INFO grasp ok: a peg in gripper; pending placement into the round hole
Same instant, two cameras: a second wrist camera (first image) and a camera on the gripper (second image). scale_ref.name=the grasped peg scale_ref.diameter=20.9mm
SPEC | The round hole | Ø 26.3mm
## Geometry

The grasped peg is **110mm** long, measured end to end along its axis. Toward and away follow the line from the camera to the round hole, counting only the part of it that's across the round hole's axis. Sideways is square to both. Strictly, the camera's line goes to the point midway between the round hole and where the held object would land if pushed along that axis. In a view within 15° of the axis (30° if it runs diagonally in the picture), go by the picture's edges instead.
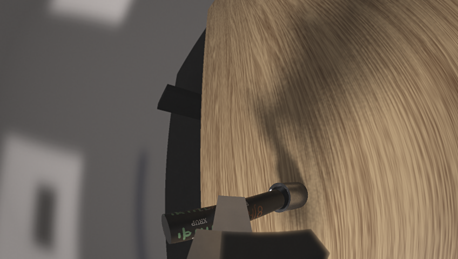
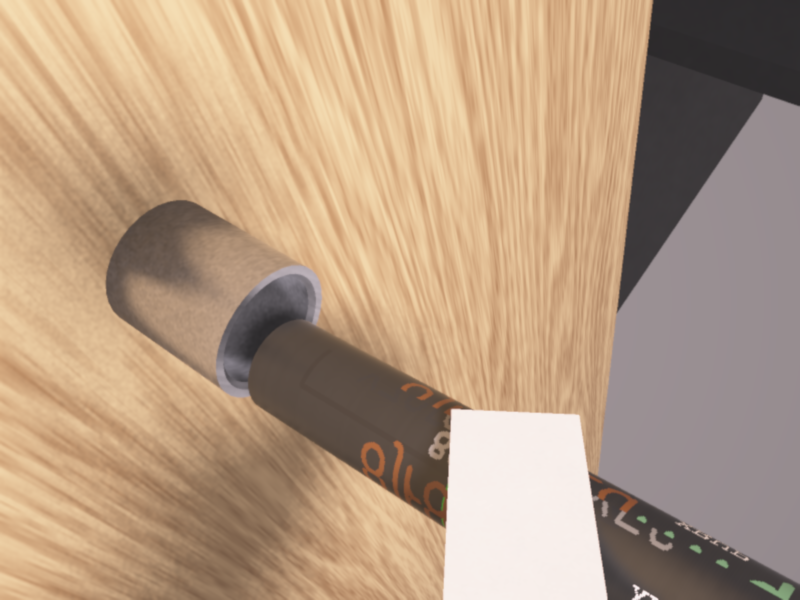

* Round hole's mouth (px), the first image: (278, 197)
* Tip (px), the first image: (276, 199)
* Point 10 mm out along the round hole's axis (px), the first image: (272, 198)
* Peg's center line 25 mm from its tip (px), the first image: (259, 205)
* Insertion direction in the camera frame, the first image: [0.82, 0.20, 0.53]
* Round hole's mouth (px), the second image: (272, 332)
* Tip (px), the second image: (286, 365)
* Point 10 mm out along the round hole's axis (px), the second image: (305, 353)
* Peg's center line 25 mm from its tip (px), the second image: (372, 416)
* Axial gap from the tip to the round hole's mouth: 9 mm
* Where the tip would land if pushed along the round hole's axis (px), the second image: (255, 345)
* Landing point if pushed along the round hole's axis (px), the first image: (281, 198)
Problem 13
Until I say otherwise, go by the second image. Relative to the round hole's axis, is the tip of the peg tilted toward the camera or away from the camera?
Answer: Away
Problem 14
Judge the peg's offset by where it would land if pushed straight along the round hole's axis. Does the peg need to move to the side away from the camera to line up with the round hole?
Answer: Yes
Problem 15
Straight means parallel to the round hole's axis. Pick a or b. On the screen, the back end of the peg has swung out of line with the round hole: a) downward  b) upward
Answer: b
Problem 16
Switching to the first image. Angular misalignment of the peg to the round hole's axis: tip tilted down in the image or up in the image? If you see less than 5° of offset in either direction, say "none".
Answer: Up
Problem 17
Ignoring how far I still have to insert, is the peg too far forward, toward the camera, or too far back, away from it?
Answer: It's too far forward.
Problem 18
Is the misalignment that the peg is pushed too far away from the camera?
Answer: No
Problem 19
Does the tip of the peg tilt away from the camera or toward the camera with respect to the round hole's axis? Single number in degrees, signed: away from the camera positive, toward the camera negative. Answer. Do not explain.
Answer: 0
